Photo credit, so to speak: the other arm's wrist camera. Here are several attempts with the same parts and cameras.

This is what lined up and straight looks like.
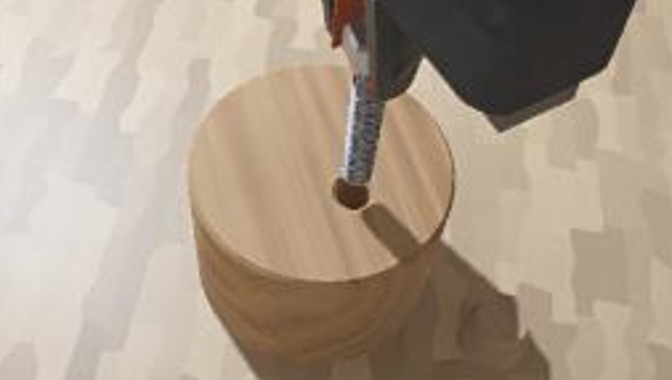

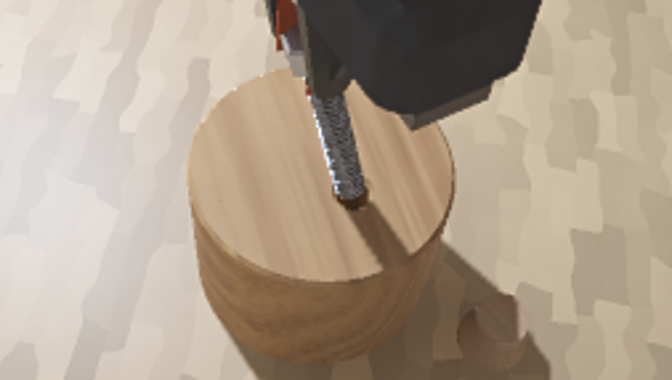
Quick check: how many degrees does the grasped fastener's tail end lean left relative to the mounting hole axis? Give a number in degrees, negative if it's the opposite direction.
15
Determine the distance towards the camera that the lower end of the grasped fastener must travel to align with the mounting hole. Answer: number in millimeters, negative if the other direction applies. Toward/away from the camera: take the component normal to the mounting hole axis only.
-1
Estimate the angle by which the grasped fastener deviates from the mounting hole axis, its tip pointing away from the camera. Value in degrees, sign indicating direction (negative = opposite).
-5
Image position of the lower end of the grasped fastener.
[350, 187]
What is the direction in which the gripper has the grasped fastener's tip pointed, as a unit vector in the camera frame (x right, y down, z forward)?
[0.25, 0.66, 0.71]

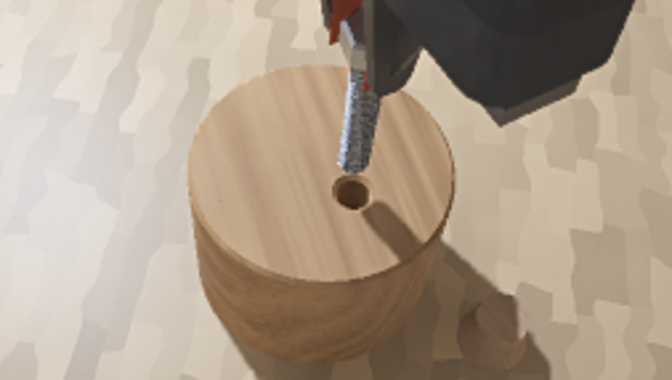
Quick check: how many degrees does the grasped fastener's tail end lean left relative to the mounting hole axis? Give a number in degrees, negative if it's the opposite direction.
-1
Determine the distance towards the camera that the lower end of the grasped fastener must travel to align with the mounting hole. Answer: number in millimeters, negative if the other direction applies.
3
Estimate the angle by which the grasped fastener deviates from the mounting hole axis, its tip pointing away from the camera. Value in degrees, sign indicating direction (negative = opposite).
3
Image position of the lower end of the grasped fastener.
[353, 161]
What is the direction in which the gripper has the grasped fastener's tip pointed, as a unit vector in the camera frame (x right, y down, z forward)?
[0.02, 0.53, 0.85]

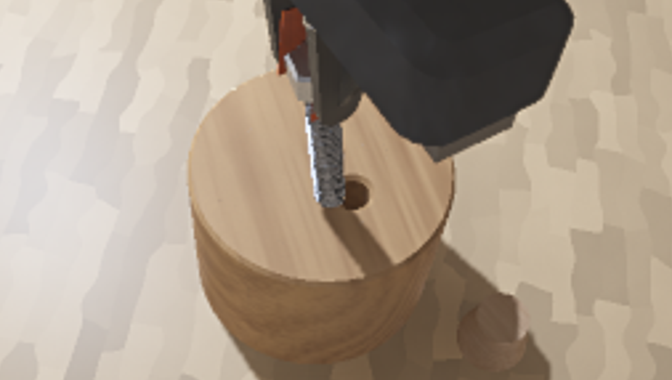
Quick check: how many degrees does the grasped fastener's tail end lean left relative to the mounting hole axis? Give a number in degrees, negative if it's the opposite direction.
6
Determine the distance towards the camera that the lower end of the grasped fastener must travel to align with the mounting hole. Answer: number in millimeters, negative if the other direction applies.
-6
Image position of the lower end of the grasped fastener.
[330, 196]
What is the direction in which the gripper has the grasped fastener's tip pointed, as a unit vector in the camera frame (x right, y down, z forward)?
[0.13, 0.59, 0.80]

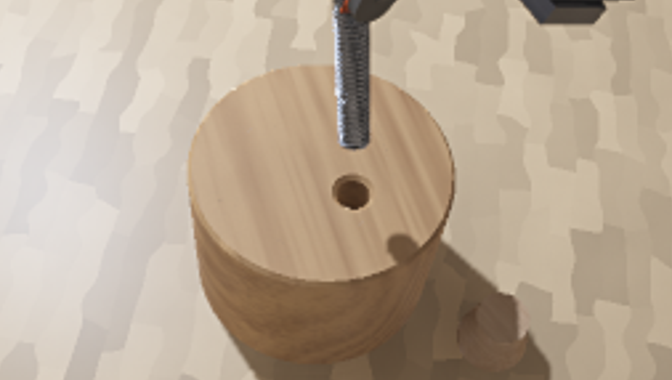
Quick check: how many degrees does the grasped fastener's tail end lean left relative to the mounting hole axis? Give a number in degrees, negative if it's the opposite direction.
7
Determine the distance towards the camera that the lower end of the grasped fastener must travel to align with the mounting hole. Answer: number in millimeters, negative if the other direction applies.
1
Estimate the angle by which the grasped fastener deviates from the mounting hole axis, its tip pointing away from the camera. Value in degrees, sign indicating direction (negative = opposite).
-10
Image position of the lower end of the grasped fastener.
[354, 140]
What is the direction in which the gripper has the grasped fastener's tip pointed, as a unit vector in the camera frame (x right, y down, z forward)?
[0.10, 0.73, 0.68]

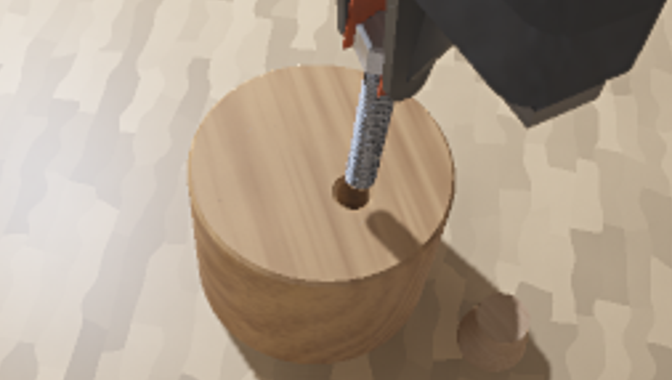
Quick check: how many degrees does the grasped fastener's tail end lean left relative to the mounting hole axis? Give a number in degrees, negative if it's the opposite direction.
-2
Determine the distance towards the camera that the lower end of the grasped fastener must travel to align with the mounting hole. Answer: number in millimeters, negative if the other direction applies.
-2
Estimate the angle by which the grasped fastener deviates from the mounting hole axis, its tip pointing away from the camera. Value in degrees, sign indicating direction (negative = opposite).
-1
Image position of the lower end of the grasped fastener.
[360, 177]
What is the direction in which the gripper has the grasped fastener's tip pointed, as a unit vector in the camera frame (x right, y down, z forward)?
[-0.01, 0.60, 0.80]

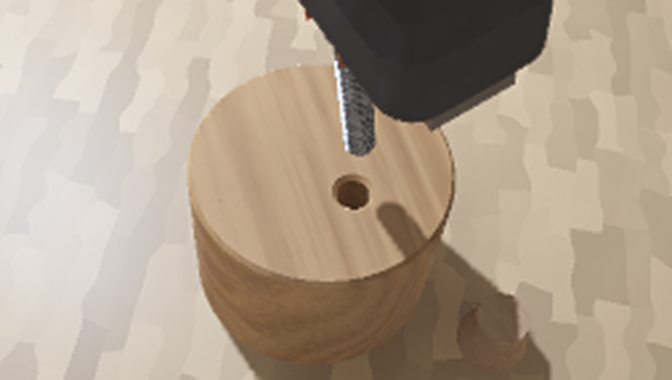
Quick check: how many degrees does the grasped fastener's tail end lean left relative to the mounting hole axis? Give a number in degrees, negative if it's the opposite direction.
8
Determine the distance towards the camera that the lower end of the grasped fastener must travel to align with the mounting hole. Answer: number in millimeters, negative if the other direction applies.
6
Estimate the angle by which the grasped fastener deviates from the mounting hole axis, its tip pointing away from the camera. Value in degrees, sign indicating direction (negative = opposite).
3
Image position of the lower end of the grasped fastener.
[360, 144]
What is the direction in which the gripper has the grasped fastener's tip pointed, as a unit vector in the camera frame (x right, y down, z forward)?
[0.16, 0.55, 0.82]

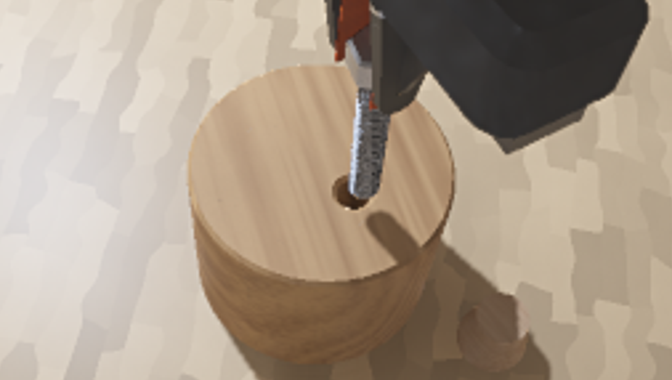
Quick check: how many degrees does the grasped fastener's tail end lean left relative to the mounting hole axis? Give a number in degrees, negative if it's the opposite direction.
2
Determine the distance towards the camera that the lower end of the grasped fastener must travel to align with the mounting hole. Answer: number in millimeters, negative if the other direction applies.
-3
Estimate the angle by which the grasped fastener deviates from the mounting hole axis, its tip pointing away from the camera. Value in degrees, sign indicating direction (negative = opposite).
0
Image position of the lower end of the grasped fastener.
[364, 186]
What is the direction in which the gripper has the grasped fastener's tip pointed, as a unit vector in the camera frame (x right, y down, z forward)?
[0.05, 0.59, 0.81]
